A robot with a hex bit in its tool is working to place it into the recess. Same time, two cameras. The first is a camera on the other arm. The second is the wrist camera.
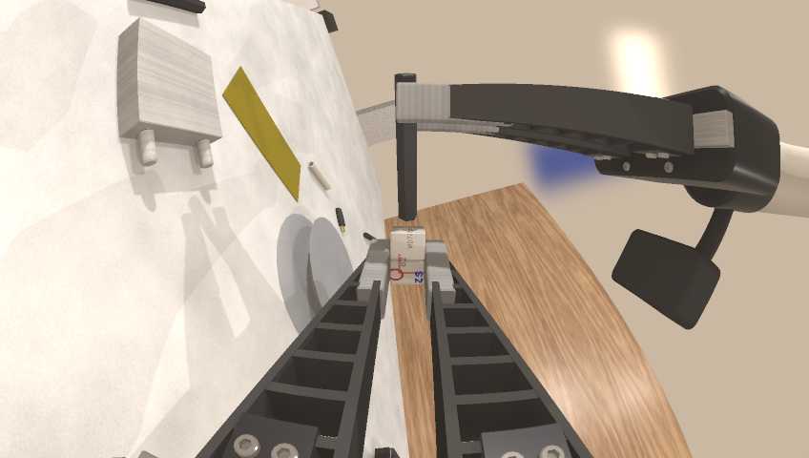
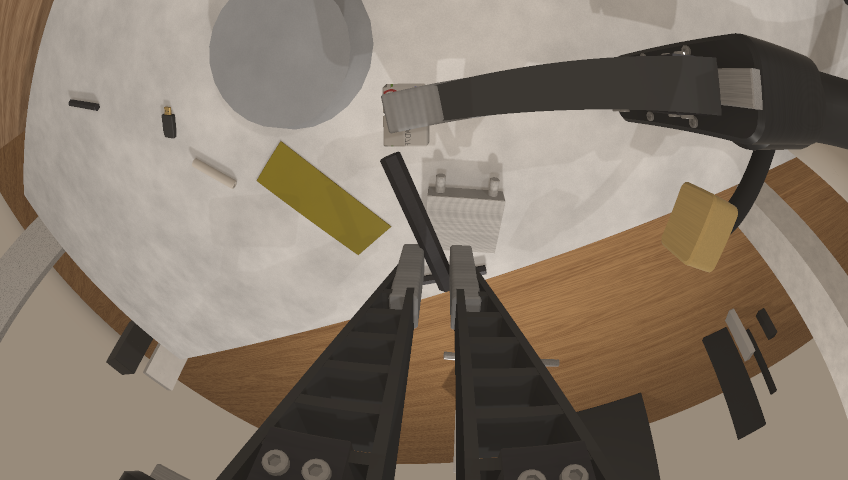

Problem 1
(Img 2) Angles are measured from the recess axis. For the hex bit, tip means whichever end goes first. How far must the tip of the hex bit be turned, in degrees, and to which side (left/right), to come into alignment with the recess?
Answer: 23 degrees, right

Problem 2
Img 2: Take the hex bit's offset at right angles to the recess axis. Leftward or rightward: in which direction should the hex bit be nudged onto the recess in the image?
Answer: Rightward

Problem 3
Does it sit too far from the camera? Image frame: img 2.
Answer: Yes.

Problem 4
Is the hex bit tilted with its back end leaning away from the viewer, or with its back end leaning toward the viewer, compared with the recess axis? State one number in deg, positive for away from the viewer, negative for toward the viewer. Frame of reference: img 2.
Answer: -2

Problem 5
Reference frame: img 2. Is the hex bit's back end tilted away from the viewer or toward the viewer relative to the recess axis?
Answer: toward

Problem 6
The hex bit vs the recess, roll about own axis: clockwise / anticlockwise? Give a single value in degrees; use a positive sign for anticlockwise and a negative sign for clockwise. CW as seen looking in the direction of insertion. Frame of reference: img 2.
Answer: -13

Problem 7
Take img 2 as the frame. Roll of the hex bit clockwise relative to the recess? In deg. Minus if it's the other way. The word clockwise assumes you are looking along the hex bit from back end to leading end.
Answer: 13

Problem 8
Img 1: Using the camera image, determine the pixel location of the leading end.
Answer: (407, 217)

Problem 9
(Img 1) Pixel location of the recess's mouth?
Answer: (408, 229)

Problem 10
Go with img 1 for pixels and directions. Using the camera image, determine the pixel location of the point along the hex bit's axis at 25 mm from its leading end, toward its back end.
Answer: (407, 168)

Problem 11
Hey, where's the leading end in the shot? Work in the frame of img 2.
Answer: (389, 155)

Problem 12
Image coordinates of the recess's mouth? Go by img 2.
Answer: (407, 144)

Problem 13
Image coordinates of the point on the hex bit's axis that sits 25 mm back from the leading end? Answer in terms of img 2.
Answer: (413, 209)

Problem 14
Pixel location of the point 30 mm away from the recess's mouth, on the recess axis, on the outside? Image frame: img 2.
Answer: (408, 215)

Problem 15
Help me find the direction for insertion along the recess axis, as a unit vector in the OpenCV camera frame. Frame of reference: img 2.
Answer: [0.00, -0.91, -0.41]

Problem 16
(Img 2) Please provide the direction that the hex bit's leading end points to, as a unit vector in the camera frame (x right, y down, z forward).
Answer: [-0.39, -0.85, -0.37]

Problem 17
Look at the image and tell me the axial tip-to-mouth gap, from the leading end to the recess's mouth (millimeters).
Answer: 4.5

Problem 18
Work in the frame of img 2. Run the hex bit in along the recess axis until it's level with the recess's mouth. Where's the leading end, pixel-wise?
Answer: (389, 144)

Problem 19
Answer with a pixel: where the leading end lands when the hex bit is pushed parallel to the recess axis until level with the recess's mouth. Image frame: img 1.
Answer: (407, 226)

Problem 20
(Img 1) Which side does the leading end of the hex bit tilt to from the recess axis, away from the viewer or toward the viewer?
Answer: away

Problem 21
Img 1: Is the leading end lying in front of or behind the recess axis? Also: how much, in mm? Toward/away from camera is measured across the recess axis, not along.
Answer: 7.4 mm behind

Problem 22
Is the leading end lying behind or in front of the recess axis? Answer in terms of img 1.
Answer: behind
